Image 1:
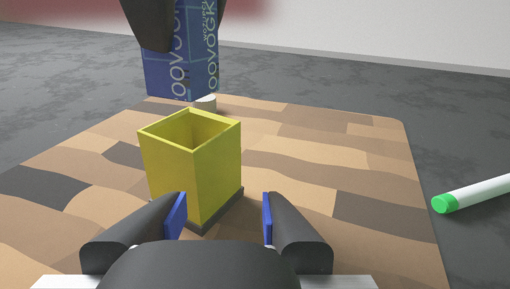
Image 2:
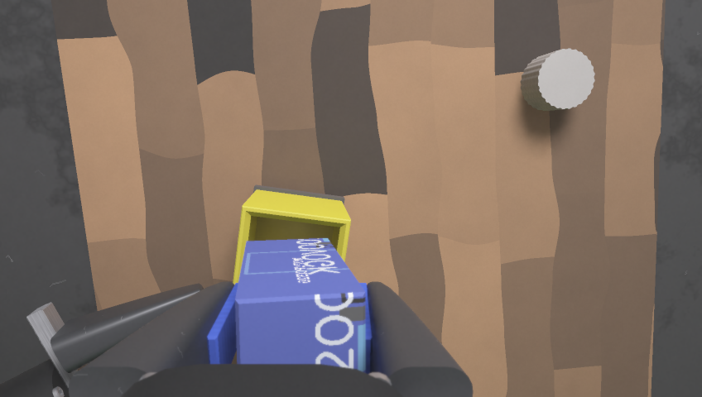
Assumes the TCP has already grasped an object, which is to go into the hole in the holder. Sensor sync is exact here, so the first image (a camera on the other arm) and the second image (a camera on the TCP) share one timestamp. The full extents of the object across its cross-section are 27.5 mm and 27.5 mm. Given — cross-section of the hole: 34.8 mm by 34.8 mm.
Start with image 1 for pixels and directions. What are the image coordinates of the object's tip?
(185, 93)

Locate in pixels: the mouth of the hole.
(190, 125)

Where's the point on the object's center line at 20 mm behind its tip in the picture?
(181, 55)

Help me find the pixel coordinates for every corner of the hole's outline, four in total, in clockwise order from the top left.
(146, 129), (189, 109), (232, 122), (192, 147)

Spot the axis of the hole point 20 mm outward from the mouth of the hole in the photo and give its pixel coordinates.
(186, 92)

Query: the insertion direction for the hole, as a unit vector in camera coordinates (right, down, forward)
[-0.01, 0.87, 0.50]

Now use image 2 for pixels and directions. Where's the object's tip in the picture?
(288, 278)

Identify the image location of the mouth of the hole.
(290, 266)

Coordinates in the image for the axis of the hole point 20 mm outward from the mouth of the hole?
(287, 282)

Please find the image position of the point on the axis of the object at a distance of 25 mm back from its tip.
(292, 302)

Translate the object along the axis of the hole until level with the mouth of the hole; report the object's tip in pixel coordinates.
(290, 262)

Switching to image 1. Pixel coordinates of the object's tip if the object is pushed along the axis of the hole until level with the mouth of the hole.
(188, 125)

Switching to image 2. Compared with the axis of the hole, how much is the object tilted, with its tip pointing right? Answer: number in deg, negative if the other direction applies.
-5

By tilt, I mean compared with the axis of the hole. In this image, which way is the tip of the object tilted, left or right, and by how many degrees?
Left, 5 degrees

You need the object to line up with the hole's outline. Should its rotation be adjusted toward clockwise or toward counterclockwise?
It should be adjusted toward clockwise.

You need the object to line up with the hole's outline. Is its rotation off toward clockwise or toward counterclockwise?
It's off toward counterclockwise.

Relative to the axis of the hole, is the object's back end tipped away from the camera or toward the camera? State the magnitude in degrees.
3° toward

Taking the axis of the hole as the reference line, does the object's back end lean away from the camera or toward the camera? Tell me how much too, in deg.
3° toward

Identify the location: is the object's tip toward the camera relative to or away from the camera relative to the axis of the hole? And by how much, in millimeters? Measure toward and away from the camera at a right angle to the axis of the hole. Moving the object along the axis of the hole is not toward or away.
1 mm toward

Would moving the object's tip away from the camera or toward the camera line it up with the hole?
away
